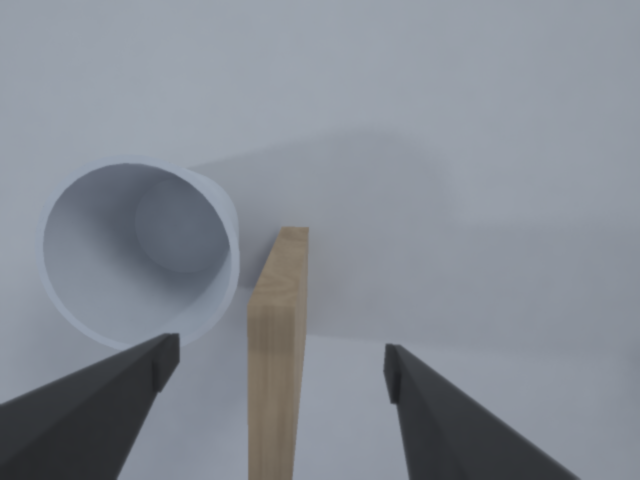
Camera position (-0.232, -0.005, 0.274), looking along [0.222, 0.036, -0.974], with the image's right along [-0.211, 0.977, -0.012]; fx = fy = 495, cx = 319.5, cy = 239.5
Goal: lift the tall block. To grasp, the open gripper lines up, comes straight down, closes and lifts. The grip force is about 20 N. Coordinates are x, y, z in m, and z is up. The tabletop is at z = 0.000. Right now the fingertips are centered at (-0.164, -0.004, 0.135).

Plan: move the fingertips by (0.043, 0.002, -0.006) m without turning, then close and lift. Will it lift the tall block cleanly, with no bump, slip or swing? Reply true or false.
false
